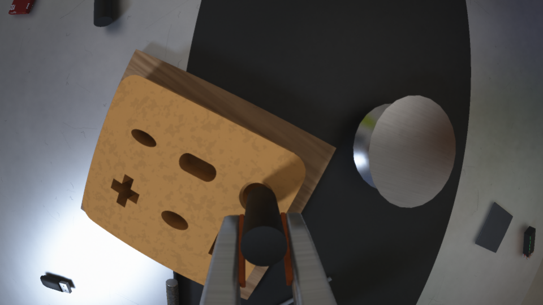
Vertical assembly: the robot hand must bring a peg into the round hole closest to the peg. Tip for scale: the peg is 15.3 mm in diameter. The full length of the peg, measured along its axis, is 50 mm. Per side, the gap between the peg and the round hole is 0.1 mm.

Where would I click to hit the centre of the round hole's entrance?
(256, 197)
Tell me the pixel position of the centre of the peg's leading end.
(261, 200)
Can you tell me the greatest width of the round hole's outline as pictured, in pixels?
29 px
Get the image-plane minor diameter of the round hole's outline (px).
27 px
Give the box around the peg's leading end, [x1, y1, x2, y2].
[246, 186, 276, 214]
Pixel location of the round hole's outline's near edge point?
(256, 183)
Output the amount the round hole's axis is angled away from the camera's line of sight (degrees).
17°
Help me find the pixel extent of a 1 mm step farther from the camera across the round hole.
1.8
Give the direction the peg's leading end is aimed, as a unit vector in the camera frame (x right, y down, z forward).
[-0.05, -0.11, 0.99]
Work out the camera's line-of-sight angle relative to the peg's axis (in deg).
18°
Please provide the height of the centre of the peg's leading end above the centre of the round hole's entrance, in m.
0.0053 m
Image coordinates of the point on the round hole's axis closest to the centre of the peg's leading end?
(256, 200)
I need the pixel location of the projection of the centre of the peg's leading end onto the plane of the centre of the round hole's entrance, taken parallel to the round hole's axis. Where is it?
(261, 197)
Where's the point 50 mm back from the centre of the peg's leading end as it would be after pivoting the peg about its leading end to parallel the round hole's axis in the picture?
(262, 247)
